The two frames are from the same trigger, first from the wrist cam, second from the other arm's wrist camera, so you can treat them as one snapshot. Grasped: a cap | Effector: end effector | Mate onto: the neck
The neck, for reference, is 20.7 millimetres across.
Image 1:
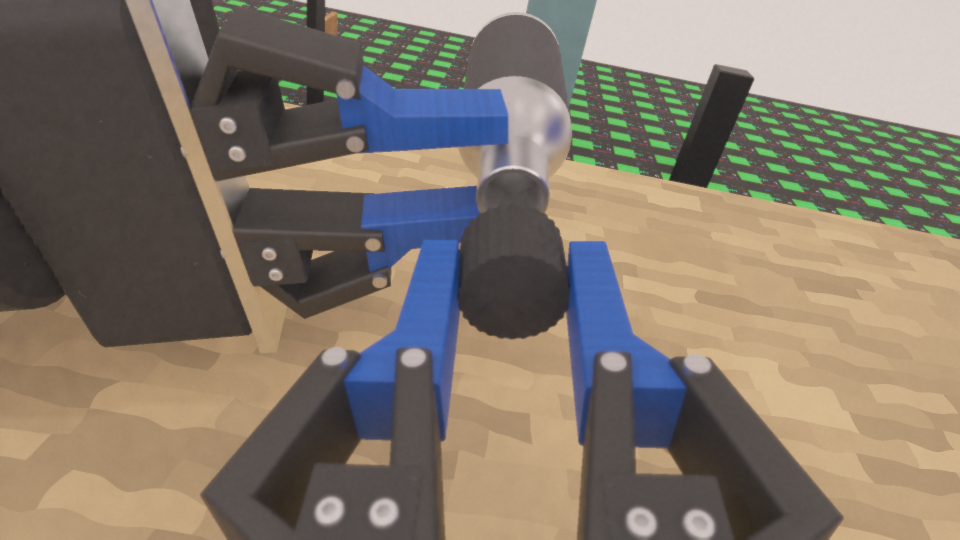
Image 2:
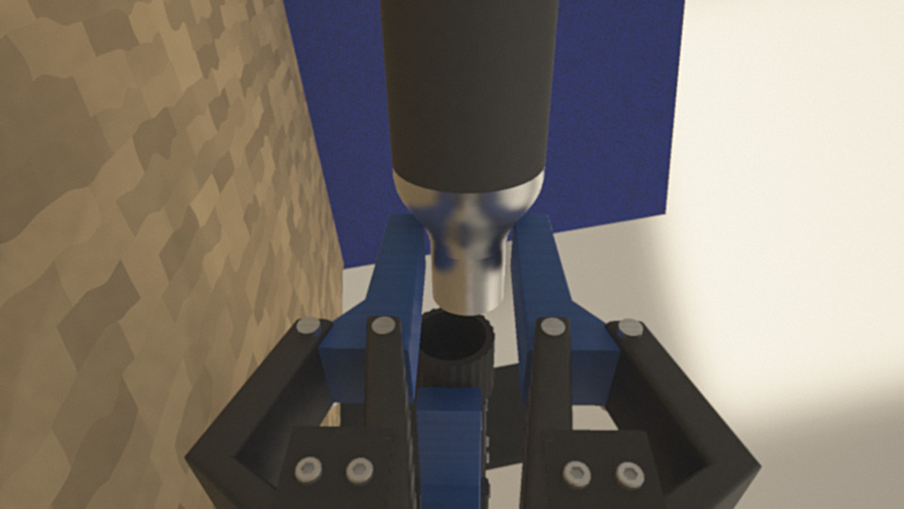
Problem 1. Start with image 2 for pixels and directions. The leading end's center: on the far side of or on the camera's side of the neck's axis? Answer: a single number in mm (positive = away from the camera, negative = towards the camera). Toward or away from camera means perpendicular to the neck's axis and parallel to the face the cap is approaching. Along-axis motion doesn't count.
0
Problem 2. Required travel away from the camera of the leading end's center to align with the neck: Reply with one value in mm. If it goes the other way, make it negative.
0
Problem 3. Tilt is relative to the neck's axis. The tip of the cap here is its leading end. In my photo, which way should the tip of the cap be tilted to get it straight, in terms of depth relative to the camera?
Away from the camera
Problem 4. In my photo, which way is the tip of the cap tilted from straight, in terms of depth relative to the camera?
Toward the camera
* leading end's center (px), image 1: (511, 247)
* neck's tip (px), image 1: (512, 199)
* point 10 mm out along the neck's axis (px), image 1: (512, 219)
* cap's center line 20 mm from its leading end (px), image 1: (514, 297)
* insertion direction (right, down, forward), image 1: [0.06, -0.63, 0.77]
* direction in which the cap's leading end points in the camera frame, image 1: [0.01, -0.63, 0.77]
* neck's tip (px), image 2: (467, 294)
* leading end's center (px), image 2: (450, 334)
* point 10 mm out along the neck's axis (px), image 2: (467, 321)
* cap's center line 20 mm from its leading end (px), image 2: (451, 379)
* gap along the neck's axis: 15 mm
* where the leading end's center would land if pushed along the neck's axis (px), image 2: (449, 294)
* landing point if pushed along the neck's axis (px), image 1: (511, 215)
